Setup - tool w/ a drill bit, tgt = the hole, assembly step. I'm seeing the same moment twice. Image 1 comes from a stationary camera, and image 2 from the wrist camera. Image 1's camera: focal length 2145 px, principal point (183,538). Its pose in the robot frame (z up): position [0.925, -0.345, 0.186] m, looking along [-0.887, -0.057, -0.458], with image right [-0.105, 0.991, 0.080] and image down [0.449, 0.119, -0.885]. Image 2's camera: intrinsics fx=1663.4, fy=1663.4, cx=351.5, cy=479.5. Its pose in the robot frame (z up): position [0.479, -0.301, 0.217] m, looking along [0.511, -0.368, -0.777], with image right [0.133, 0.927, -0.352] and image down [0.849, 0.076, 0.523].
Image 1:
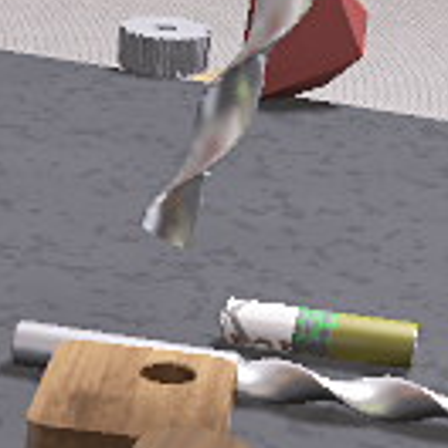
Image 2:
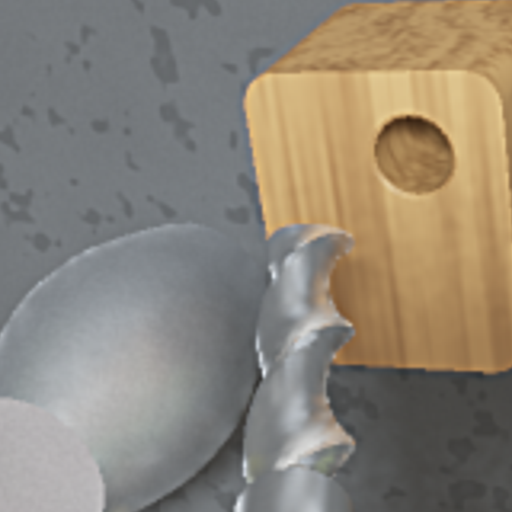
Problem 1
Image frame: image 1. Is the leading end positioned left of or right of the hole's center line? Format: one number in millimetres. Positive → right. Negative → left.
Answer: -3
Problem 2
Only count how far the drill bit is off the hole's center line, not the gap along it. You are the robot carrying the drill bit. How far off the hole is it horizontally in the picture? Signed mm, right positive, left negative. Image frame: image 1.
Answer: -3 mm
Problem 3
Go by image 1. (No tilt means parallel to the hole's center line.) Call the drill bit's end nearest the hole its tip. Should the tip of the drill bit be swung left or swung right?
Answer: It should be swung right.
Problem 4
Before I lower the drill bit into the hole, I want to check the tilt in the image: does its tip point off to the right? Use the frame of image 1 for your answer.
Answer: No
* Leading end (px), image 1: (162,234)
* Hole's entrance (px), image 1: (167,372)
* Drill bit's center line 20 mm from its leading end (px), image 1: (210,139)
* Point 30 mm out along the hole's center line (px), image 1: (180,221)
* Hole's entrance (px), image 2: (412,157)
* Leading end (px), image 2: (311,241)
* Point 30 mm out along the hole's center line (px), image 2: (326,256)
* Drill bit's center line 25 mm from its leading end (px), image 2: (306,330)
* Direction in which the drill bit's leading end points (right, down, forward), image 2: [0.00, -0.49, 0.87]
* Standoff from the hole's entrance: 27 mm
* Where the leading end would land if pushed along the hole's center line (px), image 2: (389,154)
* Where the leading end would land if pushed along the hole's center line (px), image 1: (151,369)
